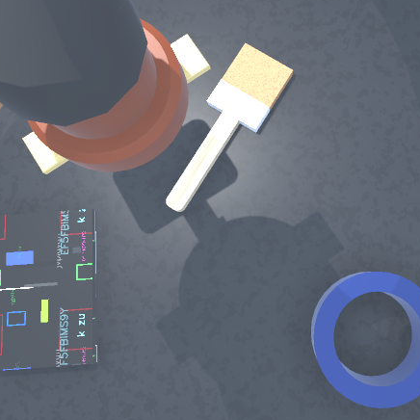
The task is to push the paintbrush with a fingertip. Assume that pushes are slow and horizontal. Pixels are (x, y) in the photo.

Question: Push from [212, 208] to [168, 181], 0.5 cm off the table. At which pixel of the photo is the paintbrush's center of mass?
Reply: [233, 114]

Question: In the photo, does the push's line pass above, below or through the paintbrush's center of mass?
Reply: Below it

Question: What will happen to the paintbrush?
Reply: It slides, and turns clockwise by about 15° (seen from above).
